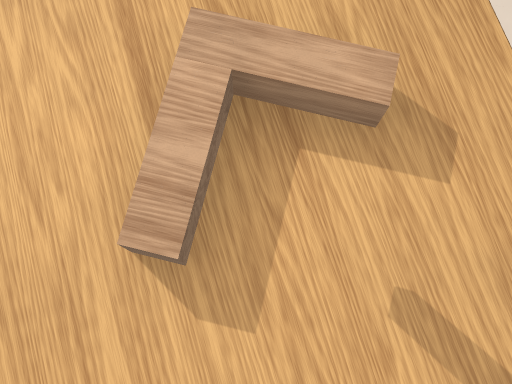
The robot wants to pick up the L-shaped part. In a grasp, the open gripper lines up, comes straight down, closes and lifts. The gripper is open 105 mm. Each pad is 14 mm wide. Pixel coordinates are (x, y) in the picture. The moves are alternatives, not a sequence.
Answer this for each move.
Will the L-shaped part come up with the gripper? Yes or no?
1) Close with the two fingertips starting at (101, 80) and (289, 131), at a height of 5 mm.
Yes
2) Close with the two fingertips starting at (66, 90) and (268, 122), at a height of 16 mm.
Yes
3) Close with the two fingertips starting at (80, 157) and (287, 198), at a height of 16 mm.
Yes
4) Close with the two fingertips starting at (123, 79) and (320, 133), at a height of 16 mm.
Yes
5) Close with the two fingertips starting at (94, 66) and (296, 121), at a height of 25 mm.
Yes
